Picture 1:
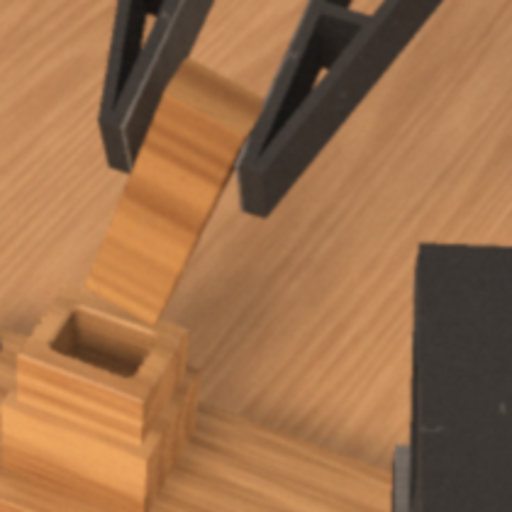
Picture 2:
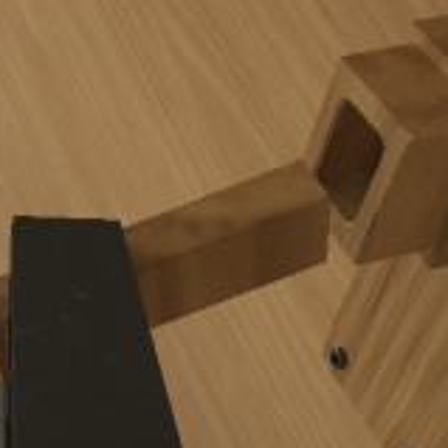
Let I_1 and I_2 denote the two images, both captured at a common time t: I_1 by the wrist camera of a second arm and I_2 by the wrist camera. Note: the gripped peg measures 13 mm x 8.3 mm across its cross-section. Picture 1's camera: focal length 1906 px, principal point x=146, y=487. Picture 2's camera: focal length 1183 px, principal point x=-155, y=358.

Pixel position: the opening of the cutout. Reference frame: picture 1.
x=103, y=341
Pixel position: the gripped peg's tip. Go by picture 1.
x=129, y=289
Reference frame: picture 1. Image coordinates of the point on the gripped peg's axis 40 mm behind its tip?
x=203, y=124
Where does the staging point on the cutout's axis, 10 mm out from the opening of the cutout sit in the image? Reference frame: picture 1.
x=104, y=298
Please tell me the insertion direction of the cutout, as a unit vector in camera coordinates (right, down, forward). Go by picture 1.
[-0.04, 0.61, 0.79]
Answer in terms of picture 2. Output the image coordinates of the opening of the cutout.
x=345, y=163
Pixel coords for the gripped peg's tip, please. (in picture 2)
x=313, y=211
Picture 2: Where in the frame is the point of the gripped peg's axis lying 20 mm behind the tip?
x=169, y=266
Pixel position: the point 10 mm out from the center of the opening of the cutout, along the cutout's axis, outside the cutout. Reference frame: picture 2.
x=278, y=177
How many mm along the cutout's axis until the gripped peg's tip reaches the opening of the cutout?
7.4 mm
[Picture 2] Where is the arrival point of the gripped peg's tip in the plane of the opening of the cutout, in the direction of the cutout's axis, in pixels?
x=363, y=200
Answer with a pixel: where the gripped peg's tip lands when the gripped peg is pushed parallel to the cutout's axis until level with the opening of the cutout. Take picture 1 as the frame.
x=128, y=321
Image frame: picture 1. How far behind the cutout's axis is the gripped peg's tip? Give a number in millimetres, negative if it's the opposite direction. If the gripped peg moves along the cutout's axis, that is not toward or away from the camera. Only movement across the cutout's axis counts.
4.5
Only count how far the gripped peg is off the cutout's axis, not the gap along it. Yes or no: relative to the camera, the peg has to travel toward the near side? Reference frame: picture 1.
Yes
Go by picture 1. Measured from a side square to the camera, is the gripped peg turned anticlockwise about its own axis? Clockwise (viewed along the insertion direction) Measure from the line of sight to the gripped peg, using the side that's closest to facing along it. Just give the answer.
no
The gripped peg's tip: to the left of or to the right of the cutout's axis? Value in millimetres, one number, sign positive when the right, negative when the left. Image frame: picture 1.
3.9
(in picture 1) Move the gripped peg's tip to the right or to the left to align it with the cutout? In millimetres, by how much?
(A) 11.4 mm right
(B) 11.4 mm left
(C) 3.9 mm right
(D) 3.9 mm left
D
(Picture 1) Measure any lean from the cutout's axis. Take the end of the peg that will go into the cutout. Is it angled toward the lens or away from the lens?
Away from the lens
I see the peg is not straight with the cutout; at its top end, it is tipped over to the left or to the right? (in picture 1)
It is tipped to the right.
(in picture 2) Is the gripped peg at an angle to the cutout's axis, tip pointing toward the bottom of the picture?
no
